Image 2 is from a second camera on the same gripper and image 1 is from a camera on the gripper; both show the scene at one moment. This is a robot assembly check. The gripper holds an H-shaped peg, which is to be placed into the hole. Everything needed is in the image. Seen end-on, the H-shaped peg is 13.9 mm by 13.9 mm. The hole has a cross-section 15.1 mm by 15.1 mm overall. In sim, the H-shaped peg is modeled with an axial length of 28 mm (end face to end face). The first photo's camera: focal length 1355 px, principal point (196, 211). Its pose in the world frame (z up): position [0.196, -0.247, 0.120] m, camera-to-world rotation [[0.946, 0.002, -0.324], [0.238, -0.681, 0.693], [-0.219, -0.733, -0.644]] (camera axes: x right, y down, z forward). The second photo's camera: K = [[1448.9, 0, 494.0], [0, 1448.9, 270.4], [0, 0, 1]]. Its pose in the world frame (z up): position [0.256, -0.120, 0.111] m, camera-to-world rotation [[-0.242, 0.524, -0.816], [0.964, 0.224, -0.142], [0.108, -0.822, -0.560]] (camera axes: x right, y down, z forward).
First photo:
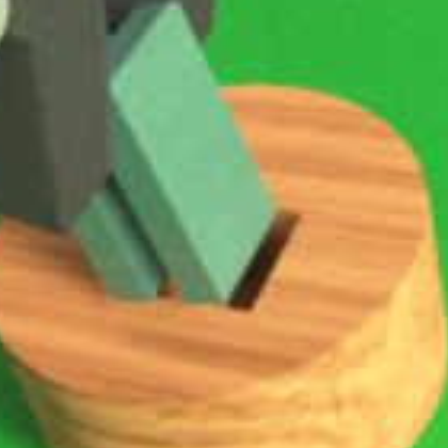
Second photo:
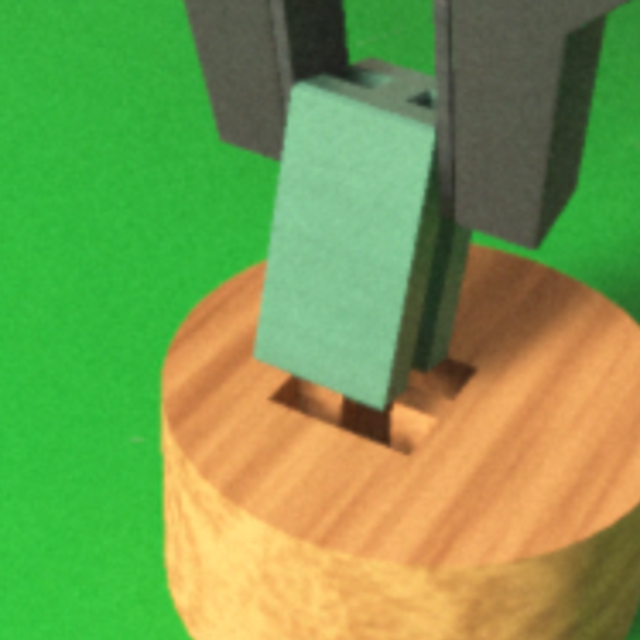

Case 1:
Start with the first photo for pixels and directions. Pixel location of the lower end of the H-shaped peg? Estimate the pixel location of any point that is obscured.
(198, 259)
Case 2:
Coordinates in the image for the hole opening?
(213, 251)
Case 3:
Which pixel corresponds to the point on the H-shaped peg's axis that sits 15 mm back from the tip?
(139, 150)
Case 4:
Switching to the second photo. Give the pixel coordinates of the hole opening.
(375, 383)
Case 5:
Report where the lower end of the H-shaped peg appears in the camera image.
(352, 360)
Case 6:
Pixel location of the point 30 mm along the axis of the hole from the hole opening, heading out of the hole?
(397, 108)
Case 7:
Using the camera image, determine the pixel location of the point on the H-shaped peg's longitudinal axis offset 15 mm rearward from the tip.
(377, 219)
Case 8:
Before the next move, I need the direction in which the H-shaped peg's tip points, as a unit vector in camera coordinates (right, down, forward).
[-0.19, 0.90, 0.40]
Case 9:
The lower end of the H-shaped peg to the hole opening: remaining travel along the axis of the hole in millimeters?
1.5 mm
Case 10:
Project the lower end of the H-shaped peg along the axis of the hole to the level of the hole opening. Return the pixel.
(351, 372)
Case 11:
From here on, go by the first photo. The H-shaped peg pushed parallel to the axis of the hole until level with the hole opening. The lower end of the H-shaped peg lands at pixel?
(201, 269)
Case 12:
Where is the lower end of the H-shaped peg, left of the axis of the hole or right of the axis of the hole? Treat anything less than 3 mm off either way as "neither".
neither
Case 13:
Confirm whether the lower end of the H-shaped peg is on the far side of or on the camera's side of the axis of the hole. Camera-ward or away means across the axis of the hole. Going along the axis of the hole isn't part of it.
camera's side
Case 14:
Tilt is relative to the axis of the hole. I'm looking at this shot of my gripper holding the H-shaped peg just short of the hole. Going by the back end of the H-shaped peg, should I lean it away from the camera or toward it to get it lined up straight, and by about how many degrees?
Toward the camera, 7°
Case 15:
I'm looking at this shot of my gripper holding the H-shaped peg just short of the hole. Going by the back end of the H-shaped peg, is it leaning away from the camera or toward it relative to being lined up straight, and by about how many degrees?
Away from the camera, 7°
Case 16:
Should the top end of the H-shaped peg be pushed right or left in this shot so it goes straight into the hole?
Right.
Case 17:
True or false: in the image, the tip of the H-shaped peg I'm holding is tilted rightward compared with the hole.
True
